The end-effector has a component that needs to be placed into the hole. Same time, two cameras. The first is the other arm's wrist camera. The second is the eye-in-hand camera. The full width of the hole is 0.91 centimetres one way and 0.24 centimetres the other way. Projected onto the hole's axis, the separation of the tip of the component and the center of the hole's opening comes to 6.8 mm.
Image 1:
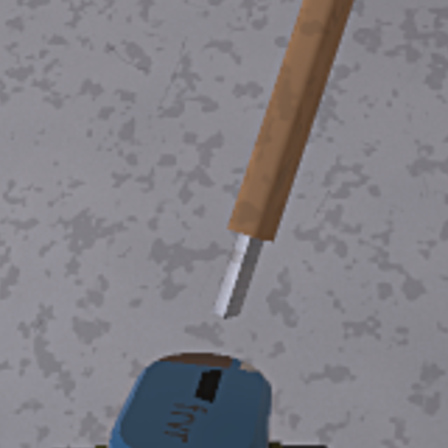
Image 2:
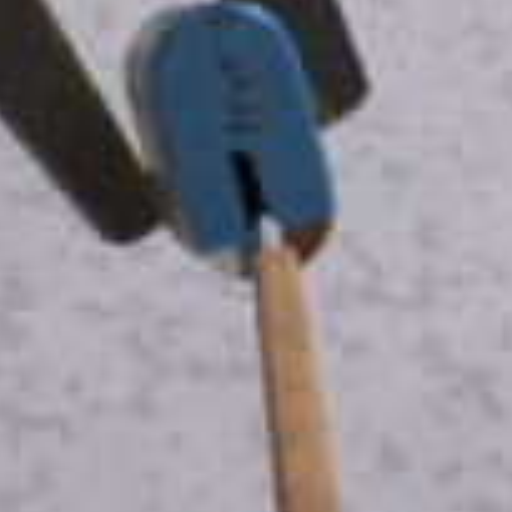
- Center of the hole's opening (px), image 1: (208,384)
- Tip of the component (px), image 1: (224,314)
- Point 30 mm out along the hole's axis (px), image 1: (217,139)
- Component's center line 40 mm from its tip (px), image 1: (326,8)
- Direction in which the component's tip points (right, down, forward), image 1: [-0.32, 0.95, -0.01]
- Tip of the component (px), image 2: (271,253)
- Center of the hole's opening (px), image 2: (250,189)
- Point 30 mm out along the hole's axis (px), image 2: (328,220)
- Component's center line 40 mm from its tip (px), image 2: (300,474)
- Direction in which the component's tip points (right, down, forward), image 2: [-0.01, -0.34, 0.94]
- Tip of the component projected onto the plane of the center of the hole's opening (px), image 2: (255,245)
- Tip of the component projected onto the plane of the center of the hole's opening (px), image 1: (222,365)
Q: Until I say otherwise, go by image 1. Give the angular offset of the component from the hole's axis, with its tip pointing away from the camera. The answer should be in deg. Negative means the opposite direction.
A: -14
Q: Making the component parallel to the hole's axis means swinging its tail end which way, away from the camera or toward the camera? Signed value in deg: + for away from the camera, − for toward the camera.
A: -14
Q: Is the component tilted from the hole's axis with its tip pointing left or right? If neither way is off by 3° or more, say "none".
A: Left
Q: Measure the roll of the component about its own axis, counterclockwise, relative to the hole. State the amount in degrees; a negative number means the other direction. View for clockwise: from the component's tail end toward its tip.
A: -9
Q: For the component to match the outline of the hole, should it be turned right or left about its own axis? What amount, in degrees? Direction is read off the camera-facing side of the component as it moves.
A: Right, 9°
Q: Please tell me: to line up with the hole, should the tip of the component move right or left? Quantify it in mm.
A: Left, 1.7 mm
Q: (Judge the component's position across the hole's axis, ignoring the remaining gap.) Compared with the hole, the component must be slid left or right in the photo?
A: Left
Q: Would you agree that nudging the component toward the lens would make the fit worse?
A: No
